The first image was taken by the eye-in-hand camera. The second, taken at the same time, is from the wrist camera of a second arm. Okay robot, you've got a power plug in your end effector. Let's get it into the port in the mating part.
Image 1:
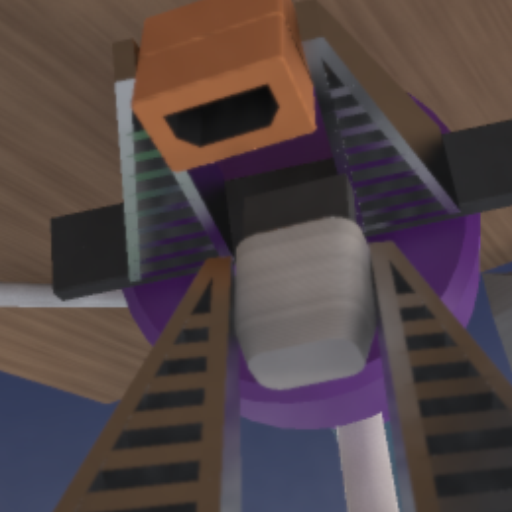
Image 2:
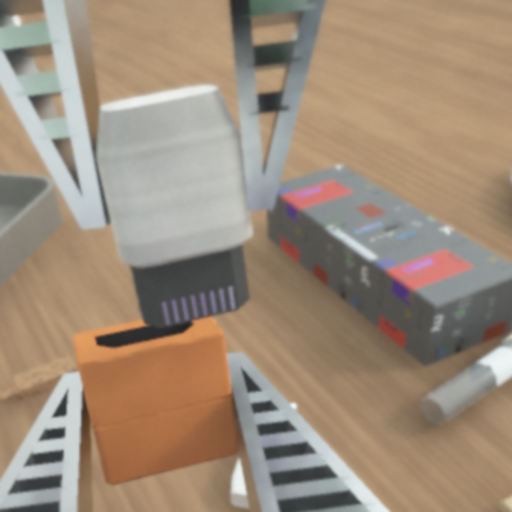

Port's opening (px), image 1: [225, 118]
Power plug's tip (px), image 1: [301, 198]
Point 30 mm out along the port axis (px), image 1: [219, 264]
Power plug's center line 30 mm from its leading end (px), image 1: [306, 362]
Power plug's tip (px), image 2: [196, 310]
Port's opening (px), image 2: [145, 333]
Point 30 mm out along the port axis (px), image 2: [110, 152]
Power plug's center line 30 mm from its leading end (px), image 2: [159, 100]
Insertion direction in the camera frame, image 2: [0.14, 0.90, 0.42]
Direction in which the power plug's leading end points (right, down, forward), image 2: [0.15, 0.86, 0.48]
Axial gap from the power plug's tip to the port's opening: 7.0 mm
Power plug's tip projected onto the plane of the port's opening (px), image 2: [203, 352]
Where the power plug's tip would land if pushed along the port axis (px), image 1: [300, 169]
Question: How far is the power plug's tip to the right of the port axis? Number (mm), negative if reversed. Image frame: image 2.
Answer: 8.7
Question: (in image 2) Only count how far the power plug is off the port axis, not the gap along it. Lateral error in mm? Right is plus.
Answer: 8.7 mm
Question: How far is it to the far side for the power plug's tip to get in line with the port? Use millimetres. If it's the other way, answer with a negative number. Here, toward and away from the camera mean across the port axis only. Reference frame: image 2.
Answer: 12.7
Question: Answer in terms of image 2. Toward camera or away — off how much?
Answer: 12.7 mm toward the camera.
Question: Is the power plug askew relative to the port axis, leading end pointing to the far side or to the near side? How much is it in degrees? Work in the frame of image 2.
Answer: Far side, 4°
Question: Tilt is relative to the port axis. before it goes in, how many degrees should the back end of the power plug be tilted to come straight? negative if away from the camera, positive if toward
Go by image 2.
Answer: -4°
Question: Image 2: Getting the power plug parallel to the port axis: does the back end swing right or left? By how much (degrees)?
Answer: Right, 1°
